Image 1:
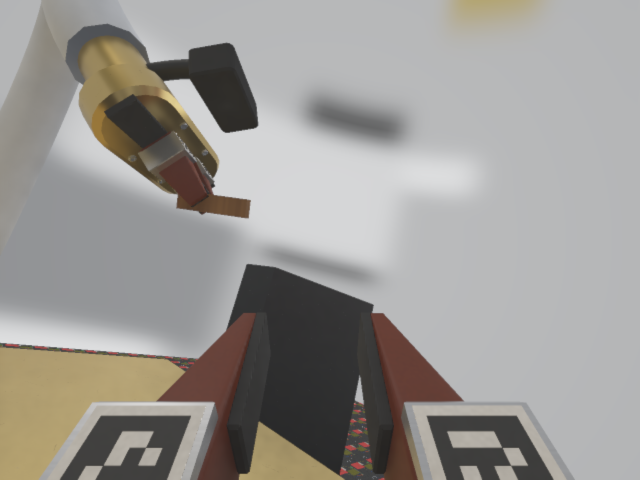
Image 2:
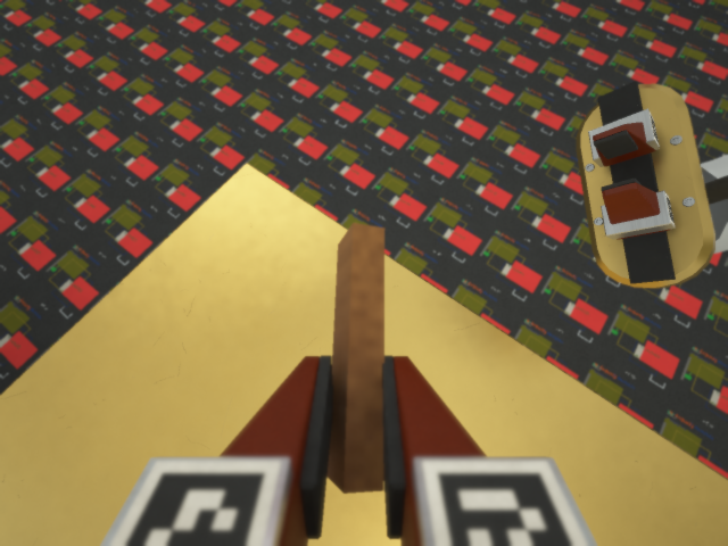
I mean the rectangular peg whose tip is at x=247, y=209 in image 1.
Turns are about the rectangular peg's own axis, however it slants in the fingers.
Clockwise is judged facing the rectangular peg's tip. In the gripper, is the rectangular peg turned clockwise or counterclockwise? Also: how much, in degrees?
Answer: counterclockwise, 19°
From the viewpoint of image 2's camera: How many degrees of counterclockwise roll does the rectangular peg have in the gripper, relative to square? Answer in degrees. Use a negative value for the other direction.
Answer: -19
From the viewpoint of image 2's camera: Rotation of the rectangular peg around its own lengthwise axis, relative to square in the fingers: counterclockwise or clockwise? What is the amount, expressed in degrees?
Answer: clockwise, 19°
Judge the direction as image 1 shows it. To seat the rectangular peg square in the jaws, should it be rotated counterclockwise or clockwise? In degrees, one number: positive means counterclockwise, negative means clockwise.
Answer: -19
